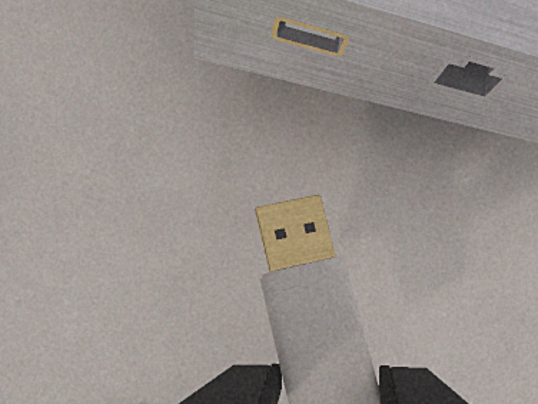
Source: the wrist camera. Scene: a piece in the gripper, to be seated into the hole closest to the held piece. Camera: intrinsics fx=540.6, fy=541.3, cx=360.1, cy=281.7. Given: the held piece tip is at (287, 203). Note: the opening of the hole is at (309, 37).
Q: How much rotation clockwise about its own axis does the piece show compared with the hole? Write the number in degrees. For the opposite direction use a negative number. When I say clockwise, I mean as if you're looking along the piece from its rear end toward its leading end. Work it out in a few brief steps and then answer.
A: Across its leading end, its midline runs from (254, 210) to (319, 197)
Matched to the hole, that would run from (255, 208) to (318, 198)
So it's rolled about 9° counterclockwise
So: -9
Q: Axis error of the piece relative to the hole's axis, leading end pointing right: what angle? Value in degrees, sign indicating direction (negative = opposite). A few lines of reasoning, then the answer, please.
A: Leading end at (287, 203)
30 mm back along its center line: (326, 364)
If it were straight, that would be at (267, 369)
The difference has a component of 58.6 px right
At about 5.78 px/mm, that's 58.6 / 5.78 = 10.1 mm
Its rear end leans asin(10.1 / 30) = 20° that way, so its leading end points left
So: -20
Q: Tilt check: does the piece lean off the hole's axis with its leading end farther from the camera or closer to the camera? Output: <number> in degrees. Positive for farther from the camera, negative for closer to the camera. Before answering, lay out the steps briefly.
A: If it were straight, the piece would be seen about 69° from end-on
It's seen about 75° from end-on
Its rear end leans 75 - 69 = 6° farther from the camera, so its leading end points closer to the camera
So: -6
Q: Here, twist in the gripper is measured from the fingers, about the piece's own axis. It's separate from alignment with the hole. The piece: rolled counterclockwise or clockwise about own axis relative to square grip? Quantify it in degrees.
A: Clockwise, 8°
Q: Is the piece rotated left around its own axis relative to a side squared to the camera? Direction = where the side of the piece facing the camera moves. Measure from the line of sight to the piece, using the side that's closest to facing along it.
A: No
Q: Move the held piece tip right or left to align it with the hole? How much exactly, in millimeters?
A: Right, 0.5 mm
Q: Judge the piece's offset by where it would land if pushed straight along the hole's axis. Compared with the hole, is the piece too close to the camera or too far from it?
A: Too far
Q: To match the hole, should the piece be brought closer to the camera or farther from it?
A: Closer
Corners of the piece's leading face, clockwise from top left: (254, 206), (320, 193), (318, 200), (255, 213)
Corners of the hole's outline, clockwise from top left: (279, 20), (344, 38), (337, 53), (275, 36)
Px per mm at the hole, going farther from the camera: 3.5
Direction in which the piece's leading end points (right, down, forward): [-0.24, -0.97, 0.09]
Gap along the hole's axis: 32.0 mm
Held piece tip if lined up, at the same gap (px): (291, 195)
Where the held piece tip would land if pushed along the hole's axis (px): (305, 50)
